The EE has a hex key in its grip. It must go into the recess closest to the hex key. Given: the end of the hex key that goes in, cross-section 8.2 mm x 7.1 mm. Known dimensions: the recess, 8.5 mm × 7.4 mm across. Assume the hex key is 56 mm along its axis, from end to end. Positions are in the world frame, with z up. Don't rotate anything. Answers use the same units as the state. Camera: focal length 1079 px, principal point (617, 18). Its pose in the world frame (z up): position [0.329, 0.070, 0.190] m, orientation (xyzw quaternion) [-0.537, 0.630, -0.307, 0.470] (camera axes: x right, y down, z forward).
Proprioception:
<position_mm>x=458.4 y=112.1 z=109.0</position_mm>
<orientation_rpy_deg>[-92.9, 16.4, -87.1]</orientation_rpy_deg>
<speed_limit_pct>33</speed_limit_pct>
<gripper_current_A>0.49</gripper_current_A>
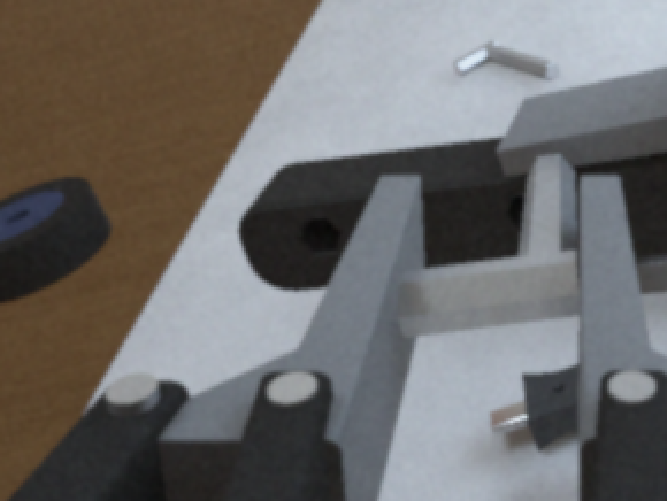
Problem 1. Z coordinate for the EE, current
109.0
